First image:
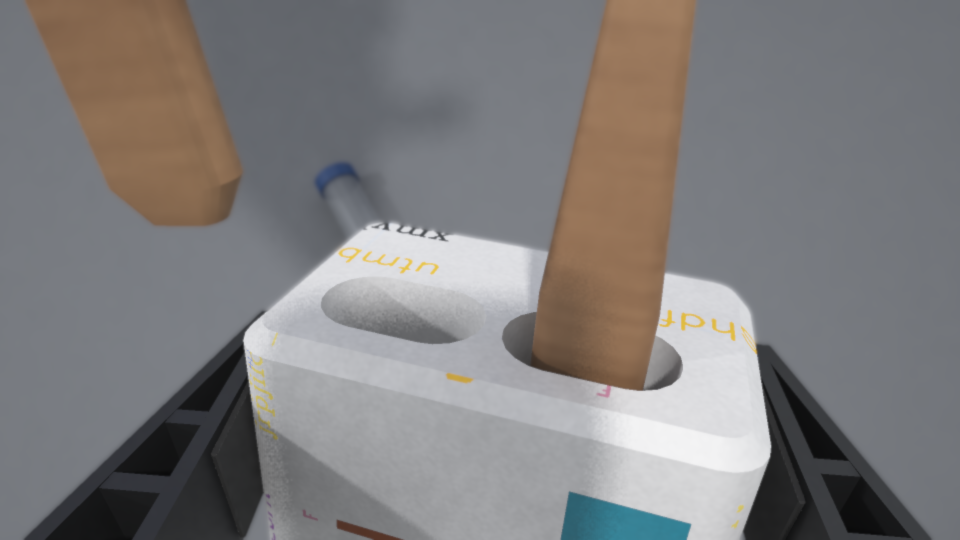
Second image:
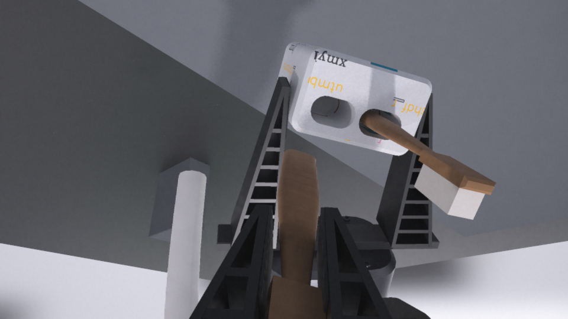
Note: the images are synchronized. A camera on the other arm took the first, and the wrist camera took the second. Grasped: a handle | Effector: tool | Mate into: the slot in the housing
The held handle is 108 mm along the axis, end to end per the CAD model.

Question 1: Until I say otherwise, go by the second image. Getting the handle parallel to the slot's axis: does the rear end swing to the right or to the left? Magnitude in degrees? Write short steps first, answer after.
Leading end at (299, 155)
50 mm back along its center line: (298, 213)
If it were straight, that would be at (332, 209)
The difference has a component of 33.6 px to the left
At about 3.36 px/mm, that's 33.6 / 3.36 = 10.0 mm
Its rear end leans asin(10.0 / 50) = 12° that way, so its leading end points to the right
So: Right, 12°
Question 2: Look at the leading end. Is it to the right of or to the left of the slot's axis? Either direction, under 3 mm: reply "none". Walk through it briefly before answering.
Leading end at (299, 155), slot at (333, 112)
Gap along the axis ≈ 16.9 mm
Pushed straight in, it lands at (292, 143)
Its miss has a component of 40.0 px to the left
Scale that way ≈ 2.16 px/mm
Offset = 40.0 / 2.16 = 18.5 mm
So: Left
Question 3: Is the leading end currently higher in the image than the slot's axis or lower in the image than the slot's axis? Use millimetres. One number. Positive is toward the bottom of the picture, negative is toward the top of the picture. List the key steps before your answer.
Leading end at (299, 155), slot at (333, 112)
Gap along the axis ≈ 16.9 mm
Pushed straight in, it lands at (292, 143)
Its miss has a component of 29.4 px toward the bottom of the picture
Scale that way ≈ 2.14 px/mm
Offset = 29.4 / 2.14 = 13.7 mm
So: +13.7
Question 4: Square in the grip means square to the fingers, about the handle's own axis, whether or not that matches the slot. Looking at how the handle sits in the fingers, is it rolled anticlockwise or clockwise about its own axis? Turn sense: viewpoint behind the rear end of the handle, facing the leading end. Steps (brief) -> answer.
Across its leading end, its midline runs from (290, 152) to (309, 158)
Square in the fingers, that would run from (289, 154) to (309, 155)
So it's rolled about 16° clockwise
So: Clockwise
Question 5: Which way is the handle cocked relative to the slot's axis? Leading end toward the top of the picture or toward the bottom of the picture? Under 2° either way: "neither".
neither
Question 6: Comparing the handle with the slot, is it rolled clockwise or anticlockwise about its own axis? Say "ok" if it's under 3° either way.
ok
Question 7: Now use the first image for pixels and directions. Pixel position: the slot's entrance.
(403, 307)
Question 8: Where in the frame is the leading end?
(191, 218)
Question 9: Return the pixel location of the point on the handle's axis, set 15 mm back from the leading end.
(127, 55)
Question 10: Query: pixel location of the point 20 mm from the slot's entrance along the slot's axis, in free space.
(404, 154)
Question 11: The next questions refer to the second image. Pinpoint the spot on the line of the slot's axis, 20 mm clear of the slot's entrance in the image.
(346, 123)
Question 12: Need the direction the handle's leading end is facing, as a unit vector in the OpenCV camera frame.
[0.05, -0.35, 0.94]
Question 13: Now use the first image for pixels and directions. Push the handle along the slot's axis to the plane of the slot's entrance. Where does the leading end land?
(214, 364)
